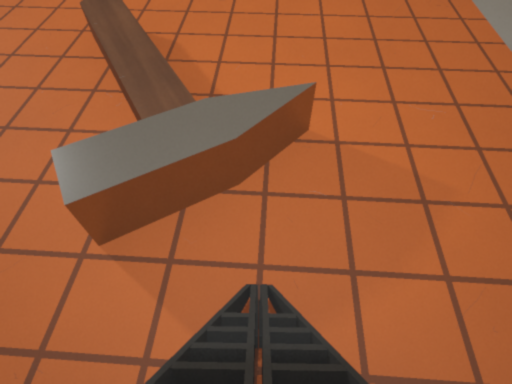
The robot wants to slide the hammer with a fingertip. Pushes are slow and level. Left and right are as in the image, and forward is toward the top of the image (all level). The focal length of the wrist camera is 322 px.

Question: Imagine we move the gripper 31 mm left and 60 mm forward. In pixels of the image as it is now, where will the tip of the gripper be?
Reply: [185, 150]

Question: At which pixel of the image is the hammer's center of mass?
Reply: [179, 147]

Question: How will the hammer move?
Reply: It slides along with almost no turn.

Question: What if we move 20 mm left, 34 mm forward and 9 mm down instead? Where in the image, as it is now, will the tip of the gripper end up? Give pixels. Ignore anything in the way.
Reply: [207, 215]
